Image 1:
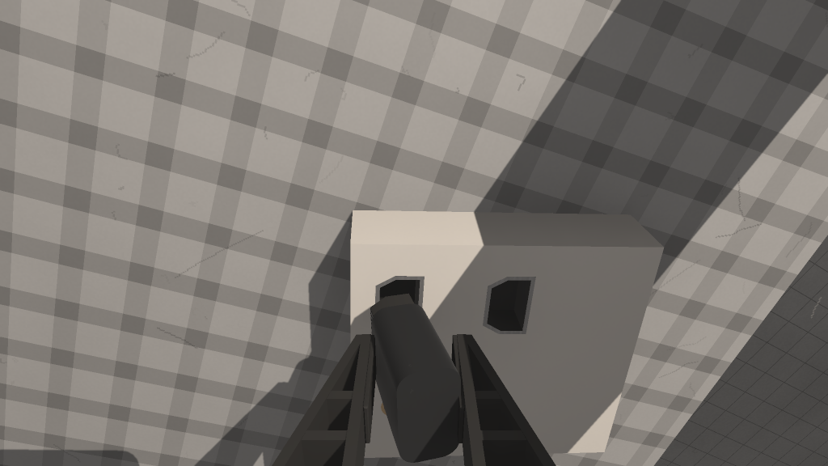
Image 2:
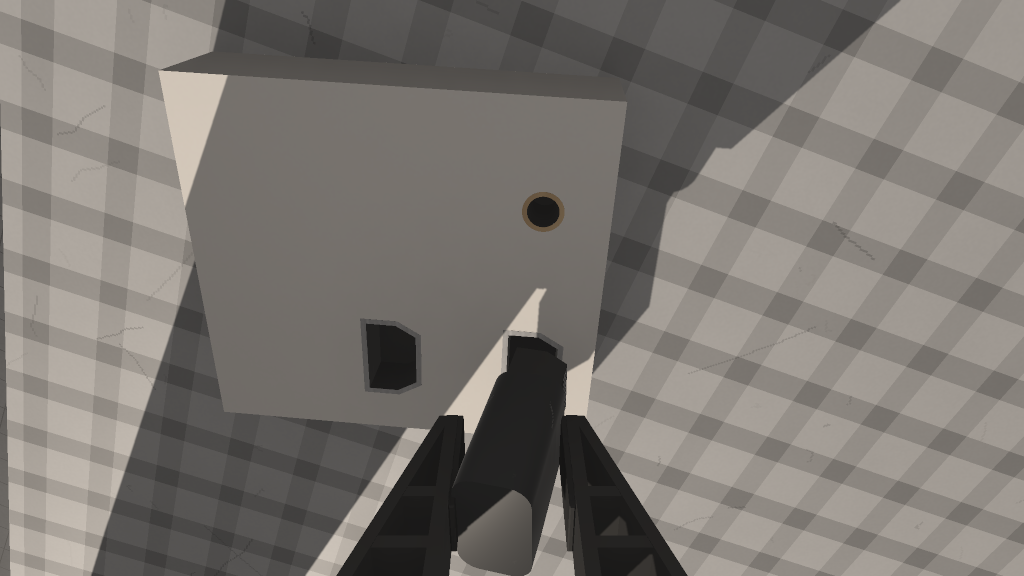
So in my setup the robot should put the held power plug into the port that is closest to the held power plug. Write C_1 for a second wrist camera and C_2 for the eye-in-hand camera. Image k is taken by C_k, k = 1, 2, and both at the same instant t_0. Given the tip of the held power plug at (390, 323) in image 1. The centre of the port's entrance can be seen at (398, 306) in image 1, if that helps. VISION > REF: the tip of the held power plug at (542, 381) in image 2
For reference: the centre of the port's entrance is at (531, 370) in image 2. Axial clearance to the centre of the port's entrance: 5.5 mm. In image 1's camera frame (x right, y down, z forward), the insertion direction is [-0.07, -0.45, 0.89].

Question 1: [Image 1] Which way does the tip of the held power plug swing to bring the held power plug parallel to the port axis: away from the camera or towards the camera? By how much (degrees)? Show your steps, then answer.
Tip at (390, 323)
30 mm back along its center line: (422, 398)
If it were straight, that would be at (395, 413)
The difference has a component of 9.7 px towards the camera
At about 3.75 px/mm, that's 9.7 / 3.75 = 2.6 mm
Its tail end leans asin(2.6 / 30) = 5° that way, so its tip points away from the camera
=> Towards, 5 deg

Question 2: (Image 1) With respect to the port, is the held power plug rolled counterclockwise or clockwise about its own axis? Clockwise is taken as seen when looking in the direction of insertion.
Counterclockwise

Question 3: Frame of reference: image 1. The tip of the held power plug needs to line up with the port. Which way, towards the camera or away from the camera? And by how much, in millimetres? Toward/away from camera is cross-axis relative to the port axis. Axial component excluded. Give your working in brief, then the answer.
Image 1: tip at (390, 323), port at (398, 306)
Image 2: tip at (542, 381), port at (531, 370)
Let g be the gap along the axis, d the offset away from image 1's camera, and s the offset to the right in image 1
s ≈ -2.5 mm
In image 1 it looks 4.1 mm out along the axis: 0.57 g + 0.82 d + 0.01 s = 4.1
In image 2 it looks 2.0 mm out along the axis: 0.58 g - 0.81 d + 0.08 s = 2.0
Solving: g = 5.5 mm, d = 1.2 mm
=> Towards, 1.2 mm

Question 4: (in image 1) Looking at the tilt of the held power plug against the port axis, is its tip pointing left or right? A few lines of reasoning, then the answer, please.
Tip at (390, 323)
30 mm back along its center line: (422, 398)
If it were straight, that would be at (395, 413)
The difference has a component of 27.7 px right
At about 5.02 px/mm, that's 27.7 / 5.02 = 5.5 mm
Its tail end leans asin(5.5 / 30) = 11° that way, so its tip points left
=> Left

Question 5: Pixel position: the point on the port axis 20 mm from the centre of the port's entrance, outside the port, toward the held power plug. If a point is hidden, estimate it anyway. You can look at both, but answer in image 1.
(403, 356)

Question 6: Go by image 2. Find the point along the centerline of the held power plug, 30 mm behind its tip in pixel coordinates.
(501, 503)

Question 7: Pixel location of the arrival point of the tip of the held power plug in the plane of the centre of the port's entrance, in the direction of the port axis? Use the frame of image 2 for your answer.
(543, 365)

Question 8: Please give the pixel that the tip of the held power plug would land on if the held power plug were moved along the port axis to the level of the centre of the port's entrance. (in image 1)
(389, 310)
